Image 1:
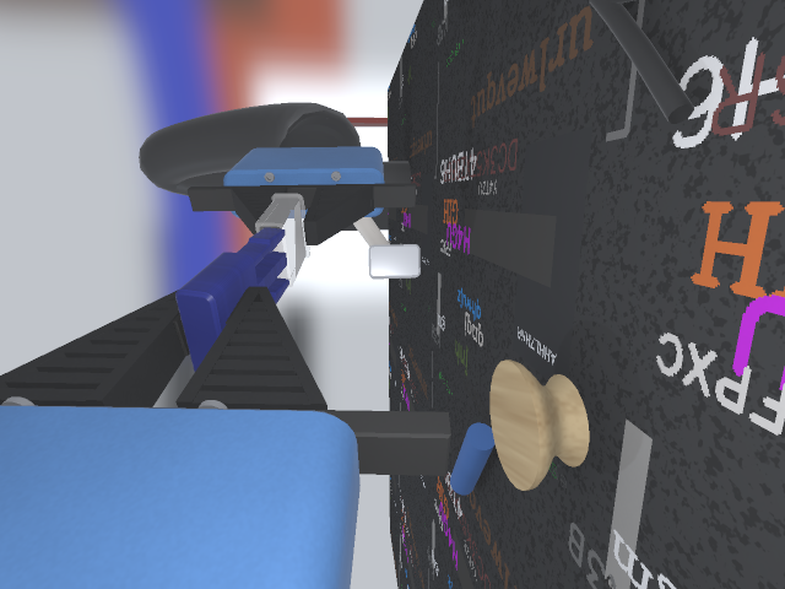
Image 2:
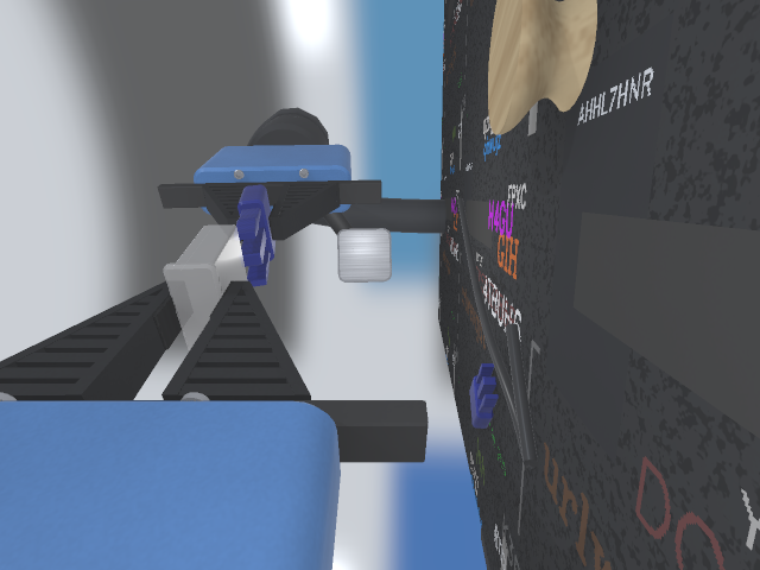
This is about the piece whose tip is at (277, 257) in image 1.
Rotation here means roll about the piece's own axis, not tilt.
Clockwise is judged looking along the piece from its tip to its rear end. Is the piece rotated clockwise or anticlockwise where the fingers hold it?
Anticlockwise

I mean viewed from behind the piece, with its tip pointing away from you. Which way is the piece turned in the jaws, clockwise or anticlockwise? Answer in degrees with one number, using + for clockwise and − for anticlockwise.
3

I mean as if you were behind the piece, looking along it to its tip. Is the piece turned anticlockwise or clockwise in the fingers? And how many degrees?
3° clockwise
